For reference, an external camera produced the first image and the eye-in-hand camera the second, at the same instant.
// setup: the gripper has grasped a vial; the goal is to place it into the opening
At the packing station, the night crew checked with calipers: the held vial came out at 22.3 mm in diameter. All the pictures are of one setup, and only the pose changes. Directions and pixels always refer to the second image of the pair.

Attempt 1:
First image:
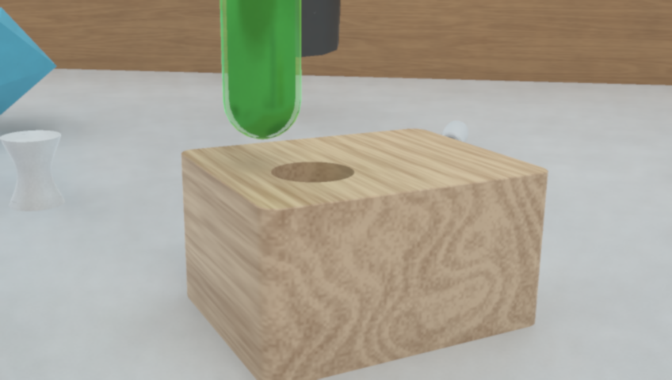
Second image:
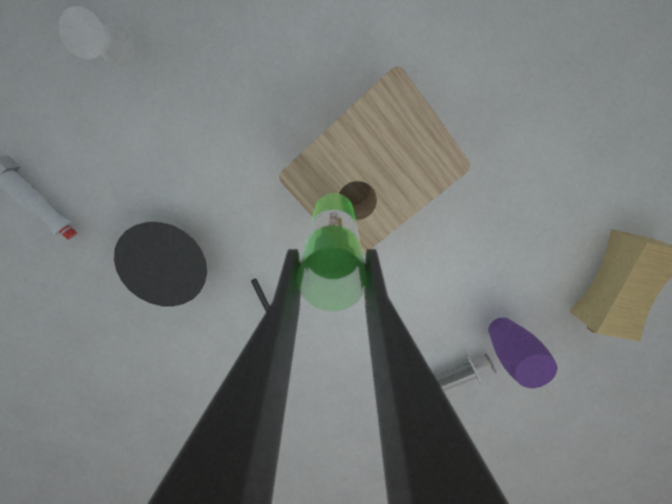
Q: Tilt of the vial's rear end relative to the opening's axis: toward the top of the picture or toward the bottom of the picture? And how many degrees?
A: 0.0°
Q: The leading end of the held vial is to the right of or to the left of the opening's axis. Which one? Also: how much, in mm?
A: Left, 14.2 mm
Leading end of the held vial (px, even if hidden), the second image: (333, 208)
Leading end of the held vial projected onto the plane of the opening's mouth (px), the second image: (334, 205)

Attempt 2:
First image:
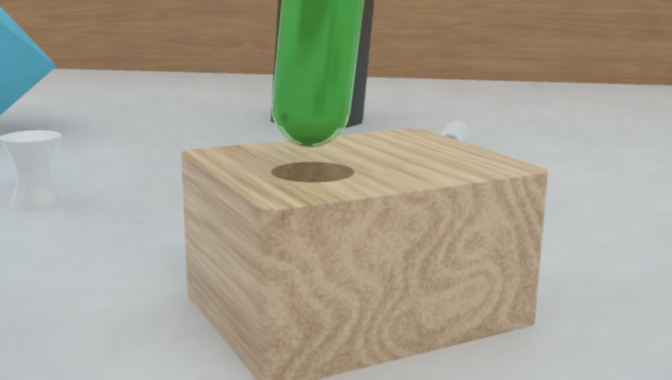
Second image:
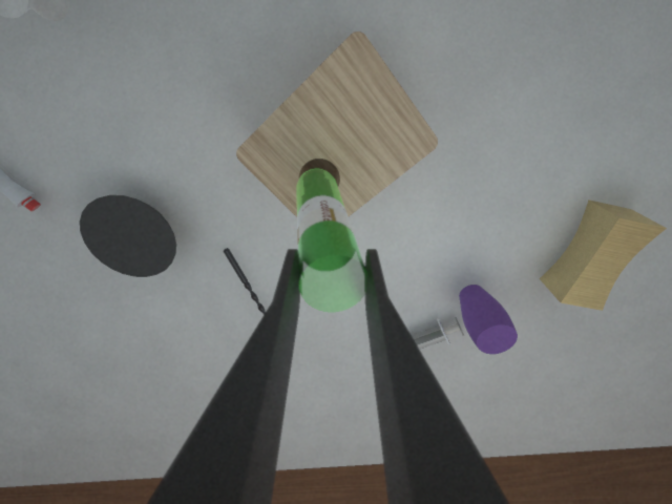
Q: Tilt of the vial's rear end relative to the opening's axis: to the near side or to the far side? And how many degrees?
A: Near side, 1.3°
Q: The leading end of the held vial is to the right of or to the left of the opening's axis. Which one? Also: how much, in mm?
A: Left, 1.8 mm
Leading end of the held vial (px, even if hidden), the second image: (315, 183)
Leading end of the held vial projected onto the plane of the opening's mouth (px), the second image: (316, 178)

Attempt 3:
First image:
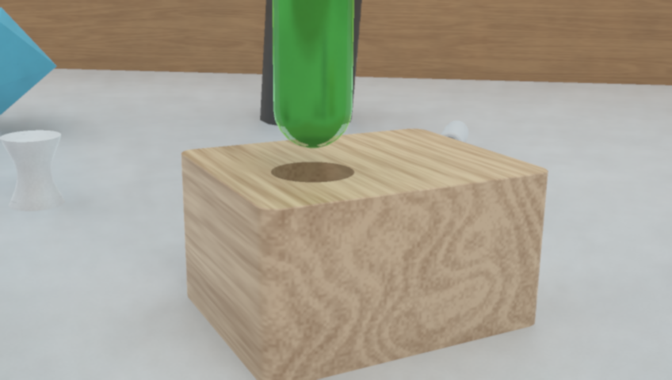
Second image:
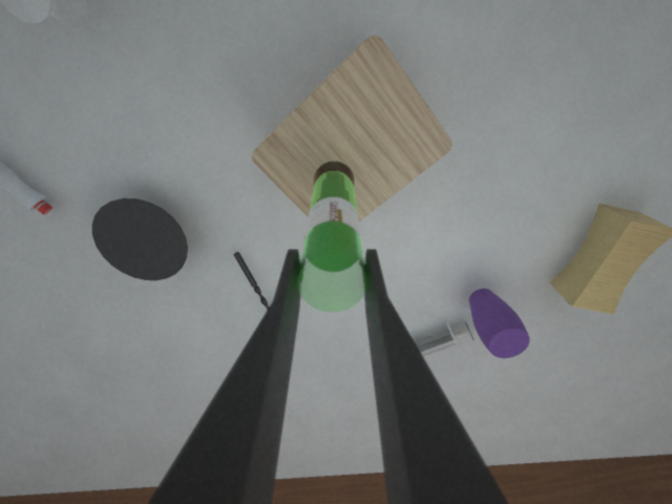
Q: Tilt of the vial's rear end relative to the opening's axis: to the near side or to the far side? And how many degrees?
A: 0.0°
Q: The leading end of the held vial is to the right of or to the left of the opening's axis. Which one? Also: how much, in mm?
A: 0.0 mm
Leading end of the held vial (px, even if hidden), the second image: (333, 185)
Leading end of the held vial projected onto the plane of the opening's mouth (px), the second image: (333, 181)
